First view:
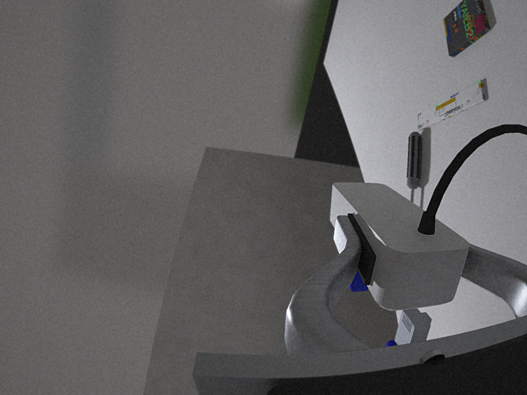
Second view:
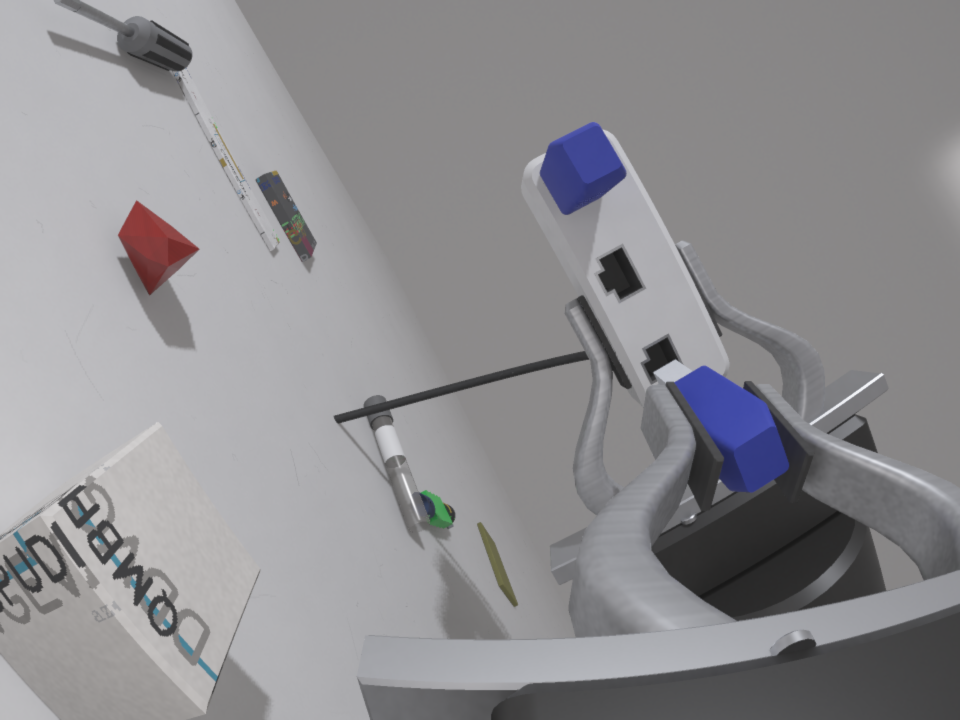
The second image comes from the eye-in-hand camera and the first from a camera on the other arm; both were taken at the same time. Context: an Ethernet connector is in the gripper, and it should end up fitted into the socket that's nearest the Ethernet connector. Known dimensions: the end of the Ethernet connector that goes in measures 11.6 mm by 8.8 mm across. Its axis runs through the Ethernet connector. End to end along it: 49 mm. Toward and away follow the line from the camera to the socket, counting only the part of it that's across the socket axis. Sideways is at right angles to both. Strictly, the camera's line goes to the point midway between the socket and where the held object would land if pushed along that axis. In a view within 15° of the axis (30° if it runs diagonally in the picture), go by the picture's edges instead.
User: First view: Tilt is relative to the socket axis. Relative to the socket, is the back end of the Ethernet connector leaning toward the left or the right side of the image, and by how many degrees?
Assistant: Toward the right side, 3 degrees
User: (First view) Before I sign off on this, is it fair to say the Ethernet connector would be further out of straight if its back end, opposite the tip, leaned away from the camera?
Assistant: No
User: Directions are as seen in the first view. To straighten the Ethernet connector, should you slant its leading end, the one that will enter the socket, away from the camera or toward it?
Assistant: toward
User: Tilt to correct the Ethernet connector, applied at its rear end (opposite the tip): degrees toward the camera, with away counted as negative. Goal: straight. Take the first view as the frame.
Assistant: -3°
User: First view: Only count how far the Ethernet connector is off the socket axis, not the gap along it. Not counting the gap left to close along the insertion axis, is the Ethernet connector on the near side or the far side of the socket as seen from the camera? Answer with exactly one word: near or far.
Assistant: near
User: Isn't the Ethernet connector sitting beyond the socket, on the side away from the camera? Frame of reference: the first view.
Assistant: No
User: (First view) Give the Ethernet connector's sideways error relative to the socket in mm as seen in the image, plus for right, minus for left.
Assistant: +4 mm
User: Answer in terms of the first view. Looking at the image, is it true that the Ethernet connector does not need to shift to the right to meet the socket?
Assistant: Yes
